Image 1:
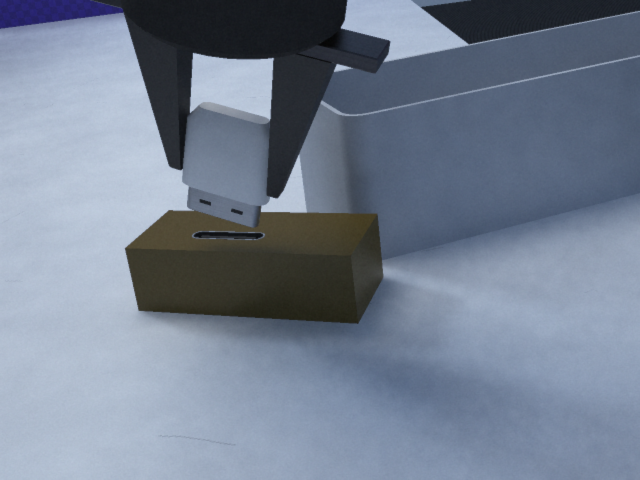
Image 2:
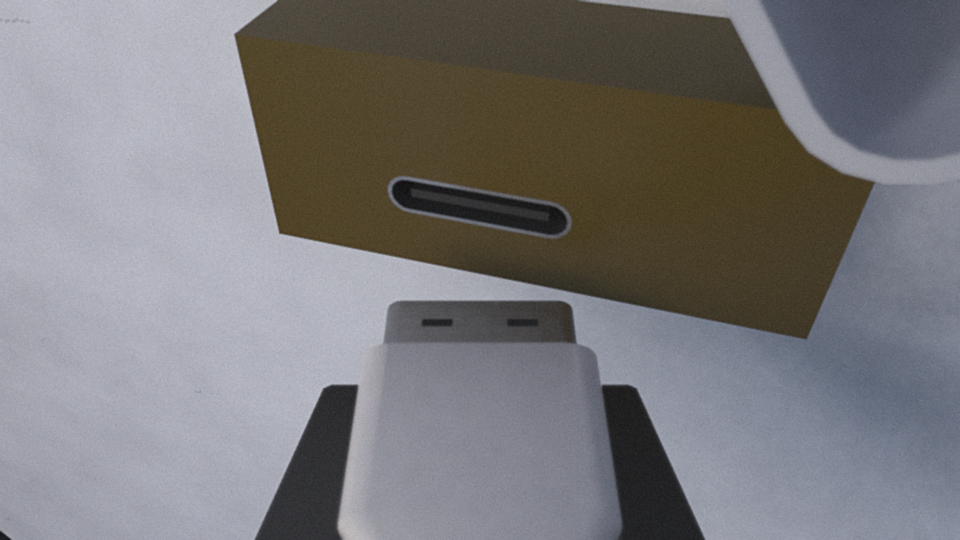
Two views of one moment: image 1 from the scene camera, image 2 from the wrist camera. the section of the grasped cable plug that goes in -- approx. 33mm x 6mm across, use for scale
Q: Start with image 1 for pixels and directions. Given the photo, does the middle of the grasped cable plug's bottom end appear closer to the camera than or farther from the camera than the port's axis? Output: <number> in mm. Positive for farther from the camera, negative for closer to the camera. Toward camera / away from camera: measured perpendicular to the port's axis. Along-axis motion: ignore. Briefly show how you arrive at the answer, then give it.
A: Image 1: leading end at (222, 215), port at (227, 235)
Image 2: leading end at (480, 311), port at (477, 207)
Let g be the gap along the axis, d the offset away from image 1's camera, and s the offset to the right in image 1
s ≈ -0.8 mm
In image 1 it looks 8.8 mm out along the axis: 0.92 g + 0.38 d = 8.8
In image 2 it looks 16.3 mm out along the axis: 0.64 g - 0.51 d - 0.57 s = 16.3
Solving: g = 14.8 mm, d = -12.6 mm
Answer: -12.6
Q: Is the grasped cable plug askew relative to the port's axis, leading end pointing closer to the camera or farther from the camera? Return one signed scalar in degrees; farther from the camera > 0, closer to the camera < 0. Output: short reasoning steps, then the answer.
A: If it were straight, the grasped cable plug would be seen about 69° from end-on
It's seen about 61° from end-on
Its tail end leans 69 - 61 = 8° closer to the camera, so its leading end points farther from the camera
Answer: 8
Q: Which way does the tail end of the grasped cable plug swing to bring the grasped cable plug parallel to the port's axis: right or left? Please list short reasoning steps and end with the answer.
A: Leading end at (222, 215)
30 mm back along its center line: (229, 152)
If it were straight, that would be at (211, 148)
The difference has a component of 17.6 px right
At about 2.43 px/mm, that's 17.6 / 2.43 = 7.2 mm
Its tail end leans asin(7.2 / 30) = 14° that way, so its leading end points left
Answer: left
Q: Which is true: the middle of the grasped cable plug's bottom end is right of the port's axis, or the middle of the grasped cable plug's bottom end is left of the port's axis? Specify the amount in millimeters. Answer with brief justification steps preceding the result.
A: Leading end at (222, 215), port at (227, 235)
Gap along the axis ≈ 14.8 mm
Pushed straight in, it lands at (227, 246)
Its miss has a component of 1.9 px left
Scale that way ≈ 2.28 px/mm
Offset = 1.9 / 2.28 = 0.8 mm
Answer: left, 0.8 mm
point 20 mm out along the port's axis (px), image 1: (220, 193)
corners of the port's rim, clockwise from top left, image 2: (392, 177), (567, 208), (564, 237), (394, 206)
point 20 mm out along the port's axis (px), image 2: (442, 277)
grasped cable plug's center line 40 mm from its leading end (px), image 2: (480, 520)
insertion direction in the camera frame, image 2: [0.28, -0.64, 0.72]
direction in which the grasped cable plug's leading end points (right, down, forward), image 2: [0.00, -0.68, 0.73]
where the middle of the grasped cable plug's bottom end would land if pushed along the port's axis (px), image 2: (501, 259)
